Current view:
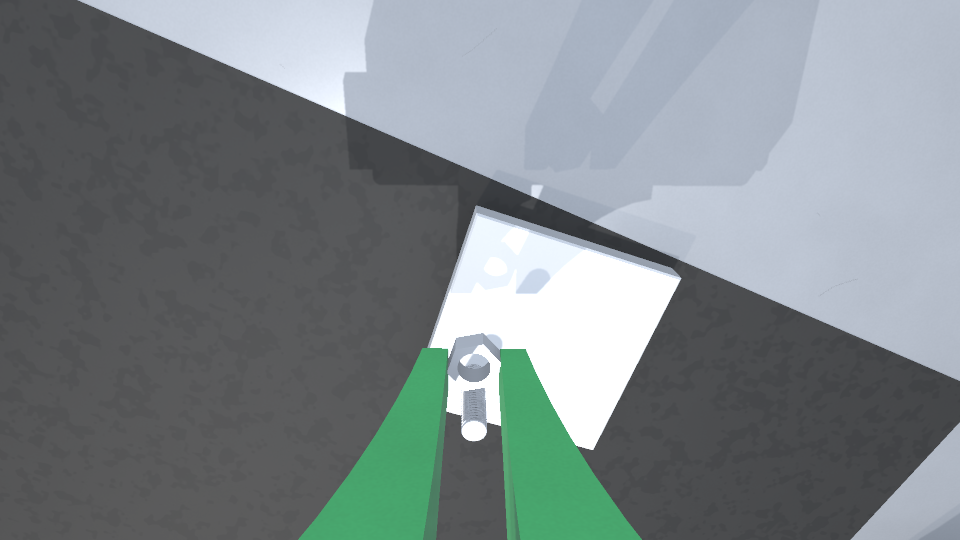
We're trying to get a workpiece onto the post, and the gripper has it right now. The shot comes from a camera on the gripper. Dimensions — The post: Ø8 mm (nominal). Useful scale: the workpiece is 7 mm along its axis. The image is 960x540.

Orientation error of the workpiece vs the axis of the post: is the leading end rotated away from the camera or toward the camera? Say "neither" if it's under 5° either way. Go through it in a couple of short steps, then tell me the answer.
If it were straight, the workpiece would be seen about 31° from end-on
It's seen about 30° from end-on
Its rear end leans 31 - 30 = 1° toward the camera, so its leading end points away from the camera
So: neither
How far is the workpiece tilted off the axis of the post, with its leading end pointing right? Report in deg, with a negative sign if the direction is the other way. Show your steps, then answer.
Leading end at [474, 355]
10 mm back along its center line: [474, 374]
If it were straight, that would be at [474, 375]
The difference has a component of 0.6 px left
At about 3.88 px/mm, that's 0.6 / 3.88 = 0.2 mm
Its rear end leans asin(0.2 / 10) = 1° that way, so its leading end points right
So: 1
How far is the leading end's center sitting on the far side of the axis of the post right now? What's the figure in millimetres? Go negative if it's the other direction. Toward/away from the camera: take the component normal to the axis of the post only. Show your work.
Leading end at [474, 355], post at [474, 431]
Gap along the axis ≈ 0.3 mm
Pushed straight on, it lands at [474, 354]
Its miss has a component of 76.7 px toward the camera
Scale that way ≈ 2.95 px/mm
Offset = 76.7 / 2.95 = 26.0 mm
So: -26.0
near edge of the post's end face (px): [473, 420]
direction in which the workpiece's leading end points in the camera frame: [0.00, -0.36, 0.93]
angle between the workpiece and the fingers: 0°
